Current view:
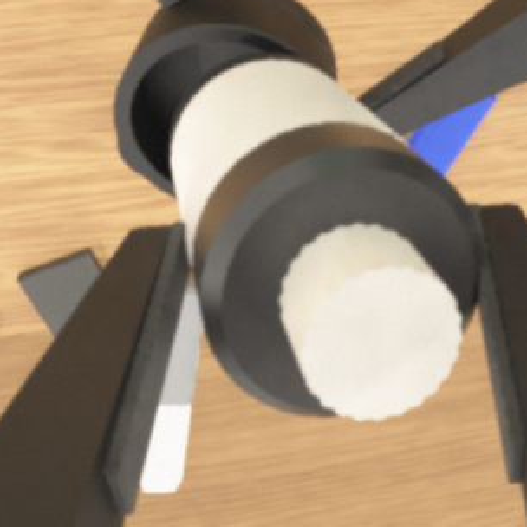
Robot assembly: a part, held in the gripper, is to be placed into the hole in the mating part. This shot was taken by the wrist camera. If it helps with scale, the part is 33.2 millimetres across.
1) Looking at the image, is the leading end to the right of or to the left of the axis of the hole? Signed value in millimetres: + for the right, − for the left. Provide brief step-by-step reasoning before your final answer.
Leading end at (263, 140), hole at (225, 124)
Gap along the axis ≈ 5.6 mm
Pushed straight in, it lands at (265, 124)
Its miss has a component of 39.6 px to the right
Scale that way ≈ 5.41 px/mm
Offset = 39.6 / 5.41 = 7.3 mm
Answer: 7.3
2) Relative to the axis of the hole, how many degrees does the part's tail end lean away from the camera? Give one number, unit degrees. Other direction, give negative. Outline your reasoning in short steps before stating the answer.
Leading end at (263, 140)
50 mm back along its center line: (321, 239)
If it were straight, that would be at (228, 338)
The difference has a component of 95.1 px nearer to the camera
At about 5.86 px/mm, that's 95.1 / 5.86 = 16.2 mm
Its tail end leans asin(16.2 / 50) = 19° that way, so its leading end points further from the camera
Answer: -19
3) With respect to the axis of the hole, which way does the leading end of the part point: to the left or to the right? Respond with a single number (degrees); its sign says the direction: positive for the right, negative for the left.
-10
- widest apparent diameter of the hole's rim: 189 px
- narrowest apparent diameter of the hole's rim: 157 px
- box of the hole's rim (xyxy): [130, 41, 318, 199]
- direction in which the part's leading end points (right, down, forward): [-0.33, -0.23, 0.92]
